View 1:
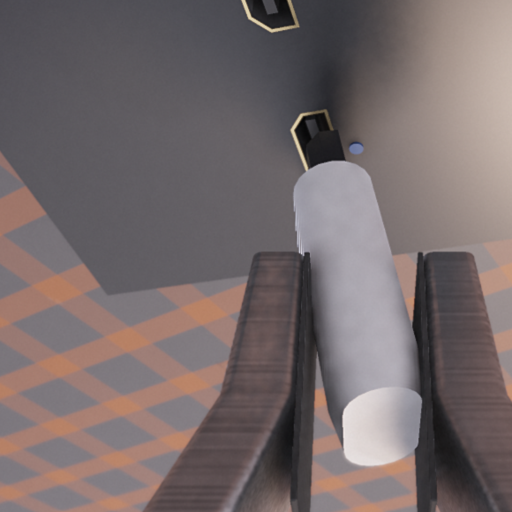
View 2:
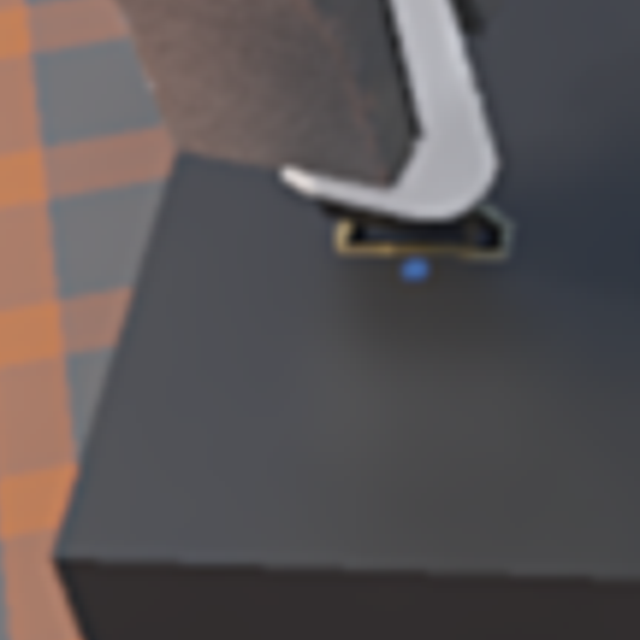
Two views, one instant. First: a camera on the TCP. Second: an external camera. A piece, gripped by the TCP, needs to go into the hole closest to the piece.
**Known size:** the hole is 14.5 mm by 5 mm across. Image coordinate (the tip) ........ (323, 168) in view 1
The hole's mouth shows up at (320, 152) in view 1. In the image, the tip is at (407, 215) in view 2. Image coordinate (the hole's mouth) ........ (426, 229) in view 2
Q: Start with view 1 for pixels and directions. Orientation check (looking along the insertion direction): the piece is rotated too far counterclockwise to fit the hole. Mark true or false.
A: False

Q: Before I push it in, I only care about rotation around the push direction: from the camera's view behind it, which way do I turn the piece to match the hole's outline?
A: Counterclockwise

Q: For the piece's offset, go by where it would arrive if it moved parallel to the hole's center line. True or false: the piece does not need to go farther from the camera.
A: True

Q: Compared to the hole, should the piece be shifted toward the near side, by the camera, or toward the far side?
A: Toward the near side, 1.3 mm.

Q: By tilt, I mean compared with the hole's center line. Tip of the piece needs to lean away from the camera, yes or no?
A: No

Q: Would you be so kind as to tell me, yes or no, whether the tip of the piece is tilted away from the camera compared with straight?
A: Yes

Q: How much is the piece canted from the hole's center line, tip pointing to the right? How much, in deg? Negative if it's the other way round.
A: -10

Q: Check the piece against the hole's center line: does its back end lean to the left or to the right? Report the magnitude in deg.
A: right, 10°
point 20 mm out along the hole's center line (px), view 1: (315, 260)
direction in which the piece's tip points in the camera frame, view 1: [-0.18, -0.73, 0.66]
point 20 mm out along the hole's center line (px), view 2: (389, 72)
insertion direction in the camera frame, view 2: [-0.01, 0.64, 0.77]
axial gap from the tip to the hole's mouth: 1.9 mm
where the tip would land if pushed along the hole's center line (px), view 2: (410, 230)
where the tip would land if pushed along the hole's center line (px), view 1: (323, 159)
